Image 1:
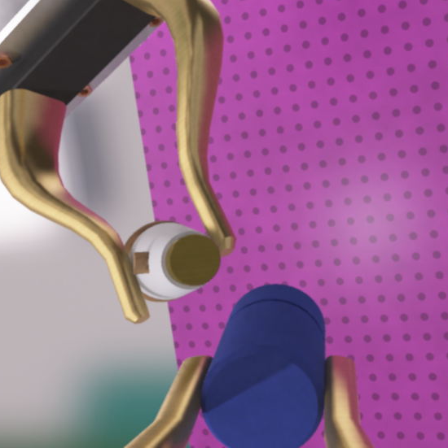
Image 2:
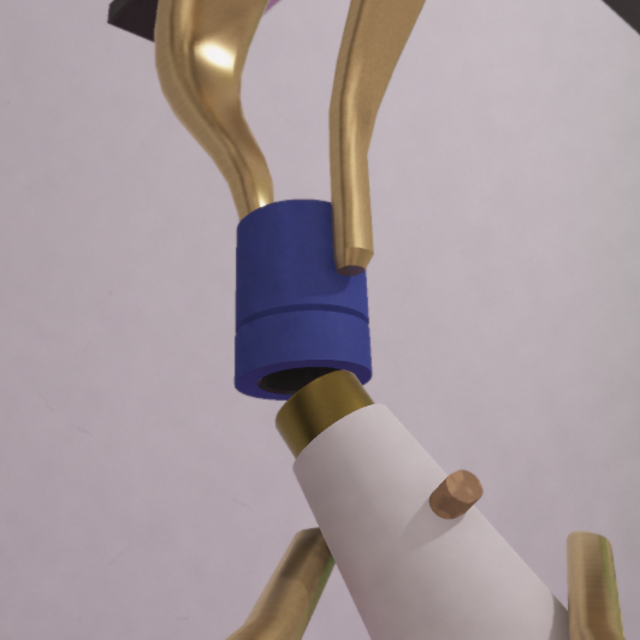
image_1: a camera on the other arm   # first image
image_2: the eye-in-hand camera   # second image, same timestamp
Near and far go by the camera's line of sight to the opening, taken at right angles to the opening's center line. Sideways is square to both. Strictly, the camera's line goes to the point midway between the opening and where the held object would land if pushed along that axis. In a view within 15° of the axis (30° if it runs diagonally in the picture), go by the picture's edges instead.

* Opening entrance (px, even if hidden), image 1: (276, 330)
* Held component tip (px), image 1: (195, 259)
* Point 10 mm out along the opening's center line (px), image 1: (280, 307)
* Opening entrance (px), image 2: (304, 381)
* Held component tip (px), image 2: (314, 398)
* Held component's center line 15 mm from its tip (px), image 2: (386, 508)
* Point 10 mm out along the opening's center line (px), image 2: (306, 455)
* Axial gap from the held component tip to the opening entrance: 8.1 mm
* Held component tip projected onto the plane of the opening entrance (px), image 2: (312, 330)
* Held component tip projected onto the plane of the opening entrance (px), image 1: (185, 274)

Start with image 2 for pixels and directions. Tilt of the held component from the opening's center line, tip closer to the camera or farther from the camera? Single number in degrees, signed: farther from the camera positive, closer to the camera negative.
+7.6

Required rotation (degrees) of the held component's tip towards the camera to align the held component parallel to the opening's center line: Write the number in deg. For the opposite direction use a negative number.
+7.6

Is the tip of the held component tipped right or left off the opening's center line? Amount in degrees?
28.4° left

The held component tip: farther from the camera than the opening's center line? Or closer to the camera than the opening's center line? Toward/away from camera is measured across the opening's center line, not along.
Closer

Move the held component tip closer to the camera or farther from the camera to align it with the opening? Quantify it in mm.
19.7 mm farther
